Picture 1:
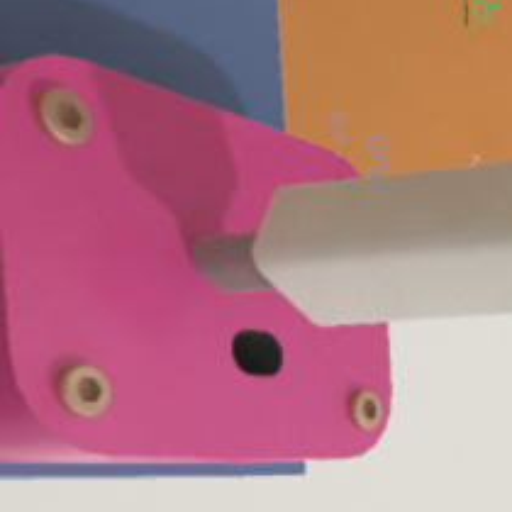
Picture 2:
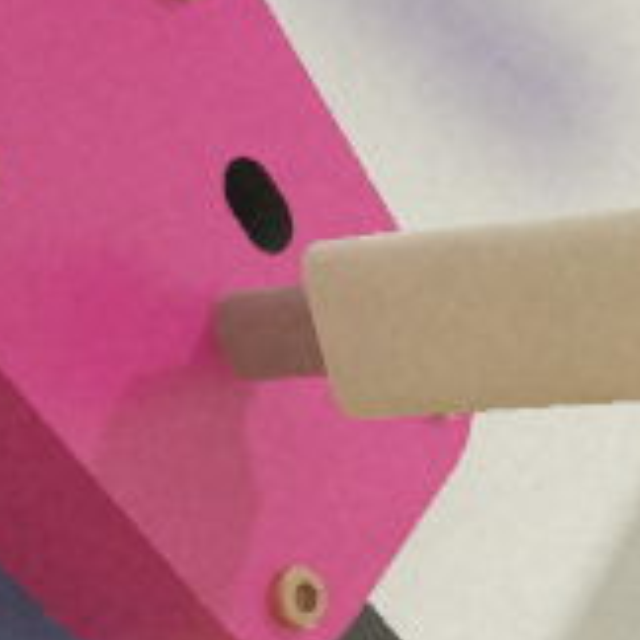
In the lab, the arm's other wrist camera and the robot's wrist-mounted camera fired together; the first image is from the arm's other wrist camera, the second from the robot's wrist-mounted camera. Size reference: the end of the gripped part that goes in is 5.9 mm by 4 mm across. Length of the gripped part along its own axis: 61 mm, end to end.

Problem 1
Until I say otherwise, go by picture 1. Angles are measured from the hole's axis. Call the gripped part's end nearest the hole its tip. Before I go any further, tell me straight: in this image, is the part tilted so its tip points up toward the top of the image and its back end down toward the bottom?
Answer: Yes

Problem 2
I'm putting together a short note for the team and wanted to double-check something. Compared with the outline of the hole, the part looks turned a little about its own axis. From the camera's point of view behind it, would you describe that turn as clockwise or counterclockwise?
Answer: Clockwise

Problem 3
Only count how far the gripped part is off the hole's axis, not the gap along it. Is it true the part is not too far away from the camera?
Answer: Yes

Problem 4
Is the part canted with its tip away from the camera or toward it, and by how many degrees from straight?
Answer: Tip toward the camera, 2°

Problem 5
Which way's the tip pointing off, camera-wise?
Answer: Toward the camera.

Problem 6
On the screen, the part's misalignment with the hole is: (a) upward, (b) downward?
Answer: (a) upward

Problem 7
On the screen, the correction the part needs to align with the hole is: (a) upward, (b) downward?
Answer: (b) downward
